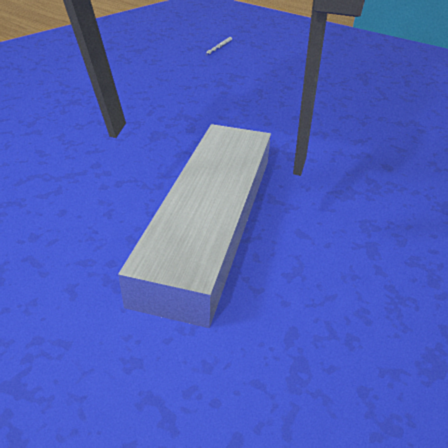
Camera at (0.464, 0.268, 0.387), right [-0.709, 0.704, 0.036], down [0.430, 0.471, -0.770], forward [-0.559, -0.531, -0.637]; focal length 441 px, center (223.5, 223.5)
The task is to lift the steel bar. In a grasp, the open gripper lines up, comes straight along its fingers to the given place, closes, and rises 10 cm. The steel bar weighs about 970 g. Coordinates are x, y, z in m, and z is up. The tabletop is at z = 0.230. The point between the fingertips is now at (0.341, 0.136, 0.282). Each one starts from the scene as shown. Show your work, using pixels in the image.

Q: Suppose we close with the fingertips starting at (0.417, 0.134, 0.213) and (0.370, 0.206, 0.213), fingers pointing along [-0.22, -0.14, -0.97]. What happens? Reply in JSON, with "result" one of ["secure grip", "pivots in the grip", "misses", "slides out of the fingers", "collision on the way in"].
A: Open fingertips: (81, 330) and (262, 368)
Their height above the table: -0.017 m
Way in: a finger hits the table at (265, 365).
Answer: {"result": "collision on the way in"}

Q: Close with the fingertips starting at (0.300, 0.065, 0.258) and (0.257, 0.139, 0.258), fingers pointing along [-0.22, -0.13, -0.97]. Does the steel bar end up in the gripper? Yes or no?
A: Open fingertips: (175, 119) and (310, 140)
Their height above the table: 0.028 m
Way in: clear.
Between the pads: nothing. They close 0.005 m short of it.
Answer: No

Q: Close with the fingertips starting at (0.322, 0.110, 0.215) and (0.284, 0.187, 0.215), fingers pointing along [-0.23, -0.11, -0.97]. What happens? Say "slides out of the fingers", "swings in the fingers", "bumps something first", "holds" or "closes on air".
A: Open fingertips: (197, 218) and (336, 252)
Their height above the table: -0.015 m
Way in: a finger hits the steel bar at (185, 181).
Answer: bumps something first

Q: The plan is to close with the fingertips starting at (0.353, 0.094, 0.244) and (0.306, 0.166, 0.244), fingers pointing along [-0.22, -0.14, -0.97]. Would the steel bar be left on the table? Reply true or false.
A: Open fingertips: (137, 188) and (291, 213)
Their height above the table: 0.014 m
Way in: clear.
The fingers overlap it by 0.010 m from their tips.
Width at the pads: 0.040 m
Once gripped, the pads press on it head-on.
Weight: about 970 g
Center of mass: (210, 205)
The pads can hold that.
Answer: false

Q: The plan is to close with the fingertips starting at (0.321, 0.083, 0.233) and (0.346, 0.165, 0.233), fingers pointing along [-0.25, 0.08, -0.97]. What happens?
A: Open fingertips: (169, 175) and (236, 263)
Their height above the table: 0.003 m
Way in: a finger hits the steel bar at (220, 241).
Answer: A finger hits the steel bar on the way in.
